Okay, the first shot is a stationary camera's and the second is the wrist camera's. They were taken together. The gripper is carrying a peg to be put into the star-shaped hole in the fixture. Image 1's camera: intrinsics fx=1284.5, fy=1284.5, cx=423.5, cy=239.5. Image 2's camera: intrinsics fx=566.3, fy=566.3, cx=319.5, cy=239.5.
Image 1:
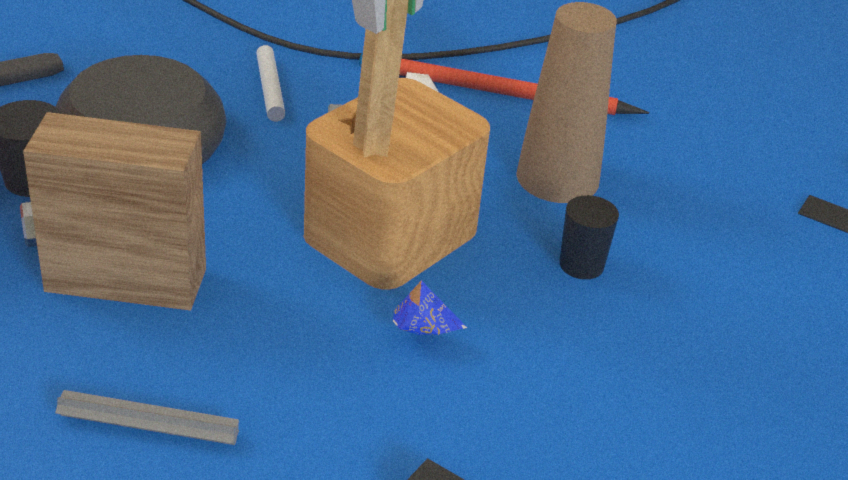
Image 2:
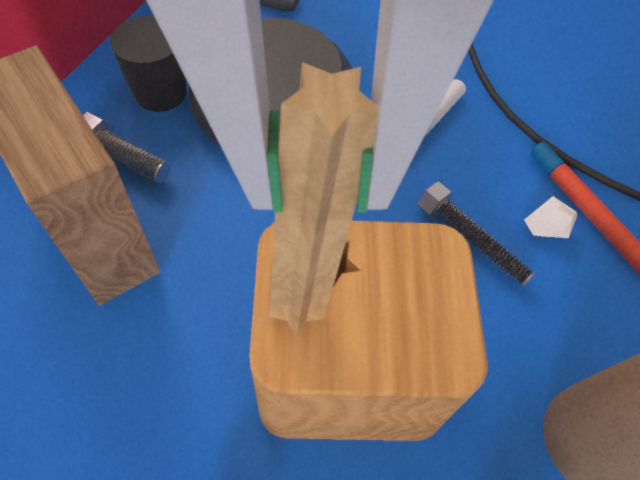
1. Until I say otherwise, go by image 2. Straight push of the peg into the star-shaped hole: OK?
No. Swing the peg's upper end 3° left, pivoting on its bottom. Shift the peg 8.7 mm right and 16.3 mm away from the camera. Then guide it straight in.
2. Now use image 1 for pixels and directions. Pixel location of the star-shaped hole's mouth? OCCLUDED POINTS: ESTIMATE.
(360, 122)
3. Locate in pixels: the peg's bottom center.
(372, 148)
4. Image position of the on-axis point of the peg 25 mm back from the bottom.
(379, 92)
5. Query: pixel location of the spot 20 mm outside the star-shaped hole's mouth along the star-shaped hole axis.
(363, 79)
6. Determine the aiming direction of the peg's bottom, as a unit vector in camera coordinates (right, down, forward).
[-0.13, 0.79, 0.60]
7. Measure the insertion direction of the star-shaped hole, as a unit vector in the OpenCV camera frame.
[-0.08, 0.77, 0.63]
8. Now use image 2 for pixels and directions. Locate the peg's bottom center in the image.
(297, 309)
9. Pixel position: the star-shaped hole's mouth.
(332, 260)
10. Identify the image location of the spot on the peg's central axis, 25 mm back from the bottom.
(303, 267)
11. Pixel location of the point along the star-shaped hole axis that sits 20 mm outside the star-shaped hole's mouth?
(337, 223)
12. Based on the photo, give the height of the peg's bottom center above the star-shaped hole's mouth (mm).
0.6
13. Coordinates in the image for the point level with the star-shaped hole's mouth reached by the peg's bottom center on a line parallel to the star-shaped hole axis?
(296, 310)
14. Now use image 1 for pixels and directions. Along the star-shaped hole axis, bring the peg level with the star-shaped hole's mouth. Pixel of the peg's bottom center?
(372, 149)
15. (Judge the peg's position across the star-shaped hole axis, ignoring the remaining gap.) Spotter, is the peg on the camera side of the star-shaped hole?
Yes
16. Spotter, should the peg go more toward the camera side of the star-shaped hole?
No
